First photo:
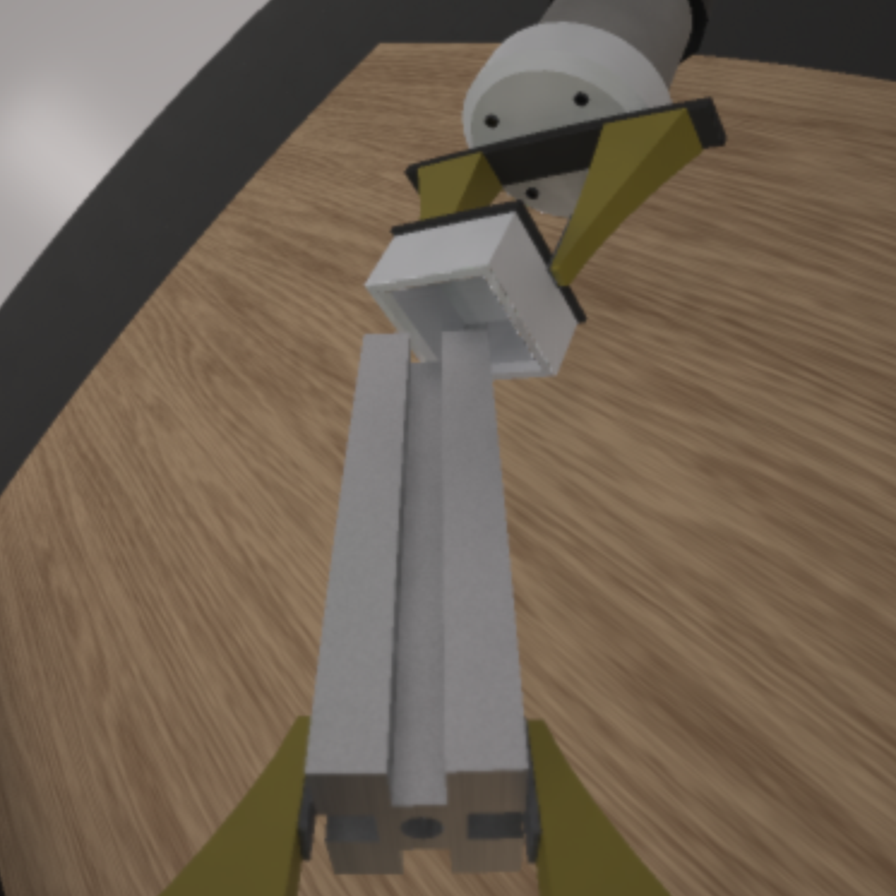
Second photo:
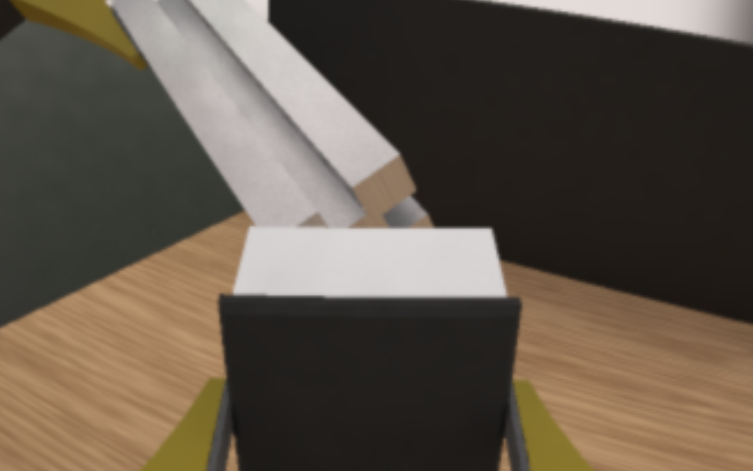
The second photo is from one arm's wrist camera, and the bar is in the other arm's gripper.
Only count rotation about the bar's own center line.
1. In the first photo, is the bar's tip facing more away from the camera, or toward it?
Away
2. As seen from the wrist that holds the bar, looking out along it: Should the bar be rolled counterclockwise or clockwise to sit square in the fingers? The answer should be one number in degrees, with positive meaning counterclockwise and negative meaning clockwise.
-4
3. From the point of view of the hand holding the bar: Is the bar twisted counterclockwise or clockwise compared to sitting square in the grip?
Counterclockwise
